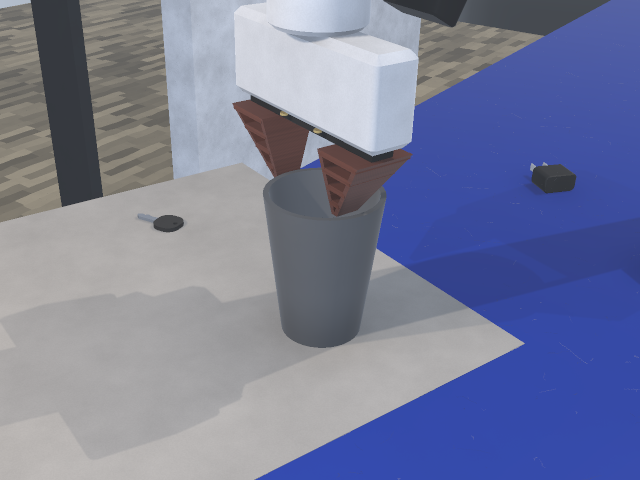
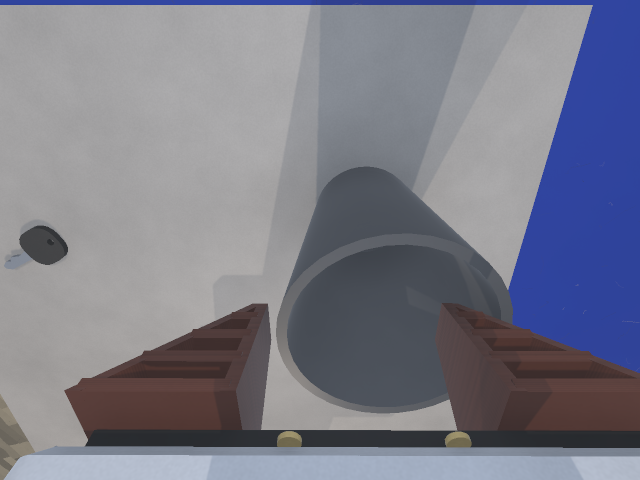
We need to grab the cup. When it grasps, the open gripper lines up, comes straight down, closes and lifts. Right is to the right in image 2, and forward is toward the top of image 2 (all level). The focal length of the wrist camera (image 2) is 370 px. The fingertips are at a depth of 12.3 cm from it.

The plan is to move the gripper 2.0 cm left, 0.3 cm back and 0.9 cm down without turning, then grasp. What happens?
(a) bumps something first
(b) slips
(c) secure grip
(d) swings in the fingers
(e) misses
c

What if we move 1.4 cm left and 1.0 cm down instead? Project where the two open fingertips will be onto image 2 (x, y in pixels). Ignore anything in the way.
(233, 302) and (390, 302)

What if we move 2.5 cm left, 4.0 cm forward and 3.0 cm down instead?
(203, 177) and (361, 177)
